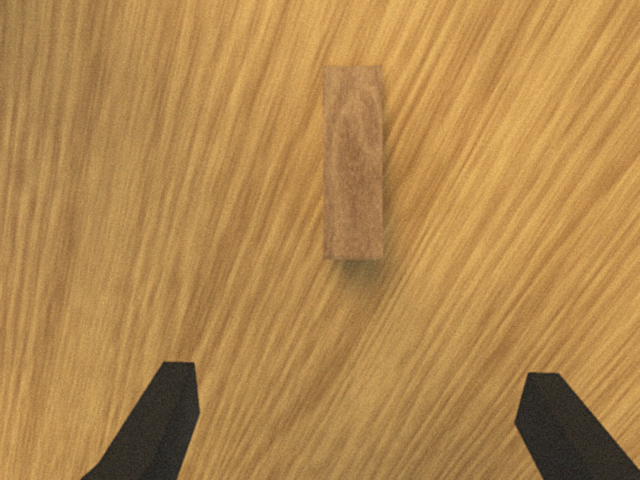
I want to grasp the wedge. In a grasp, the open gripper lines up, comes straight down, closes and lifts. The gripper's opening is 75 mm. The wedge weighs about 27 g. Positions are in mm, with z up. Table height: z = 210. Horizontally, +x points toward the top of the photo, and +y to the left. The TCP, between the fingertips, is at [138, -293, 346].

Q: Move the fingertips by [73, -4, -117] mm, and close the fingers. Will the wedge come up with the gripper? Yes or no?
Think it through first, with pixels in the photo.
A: Open fingertips: [264, 49] and [444, 55]
Their height above the table: 19 mm
Way in: clear.
Between the pads: nothing. They close 14 mm short of it.
Answer: No

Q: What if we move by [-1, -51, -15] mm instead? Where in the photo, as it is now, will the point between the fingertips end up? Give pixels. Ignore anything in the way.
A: [549, 357]

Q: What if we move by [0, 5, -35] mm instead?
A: [335, 311]

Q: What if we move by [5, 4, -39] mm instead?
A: [337, 290]

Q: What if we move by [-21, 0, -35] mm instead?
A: [349, 364]

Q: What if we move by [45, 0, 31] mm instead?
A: [389, 290]

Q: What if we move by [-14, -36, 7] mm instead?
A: [515, 465]
